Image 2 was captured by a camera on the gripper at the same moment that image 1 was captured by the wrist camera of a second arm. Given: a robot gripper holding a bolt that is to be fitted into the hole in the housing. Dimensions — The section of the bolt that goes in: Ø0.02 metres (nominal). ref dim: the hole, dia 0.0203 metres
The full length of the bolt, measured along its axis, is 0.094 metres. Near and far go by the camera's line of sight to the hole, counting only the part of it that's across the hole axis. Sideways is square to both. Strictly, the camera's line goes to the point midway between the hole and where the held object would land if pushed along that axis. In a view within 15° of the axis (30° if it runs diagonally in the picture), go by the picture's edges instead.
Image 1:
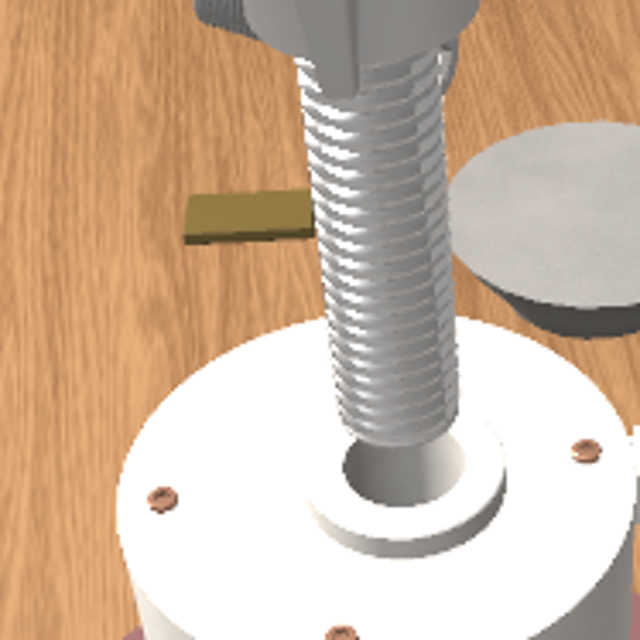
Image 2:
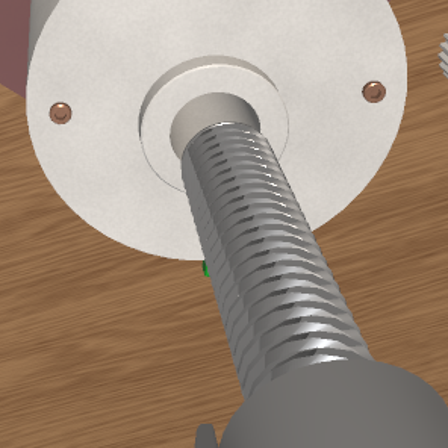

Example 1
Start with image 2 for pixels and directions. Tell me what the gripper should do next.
It's lined up and straight, so slide it straight in.
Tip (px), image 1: (399, 409)
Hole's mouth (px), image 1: (404, 463)
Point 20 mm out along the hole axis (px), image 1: (396, 373)
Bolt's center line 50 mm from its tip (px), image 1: (376, 151)
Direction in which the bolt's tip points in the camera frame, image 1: [0.03, 0.70, 0.72]
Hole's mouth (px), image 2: (215, 133)
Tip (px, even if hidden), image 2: (226, 161)
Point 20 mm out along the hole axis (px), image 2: (233, 181)
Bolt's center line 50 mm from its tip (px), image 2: (288, 326)
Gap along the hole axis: 12.1 mm
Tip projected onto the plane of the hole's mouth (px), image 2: (215, 133)
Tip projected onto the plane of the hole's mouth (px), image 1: (404, 462)
